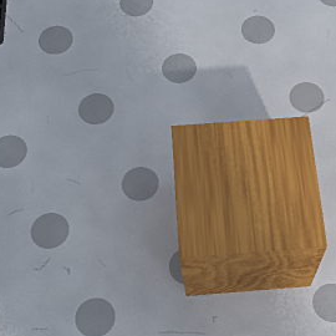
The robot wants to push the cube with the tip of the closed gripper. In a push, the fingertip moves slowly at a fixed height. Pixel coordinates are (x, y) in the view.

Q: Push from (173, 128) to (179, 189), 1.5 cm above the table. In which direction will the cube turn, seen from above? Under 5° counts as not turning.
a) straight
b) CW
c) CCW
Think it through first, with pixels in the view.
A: In the view, it goes mostly down.
The center of mass is at (244, 210). Projected to the push's height, it's at (243, 222).
The push's line passes left of the center of mass.
Pushing down, left of the center of mass, turns it counterclockwise.
Answer: c
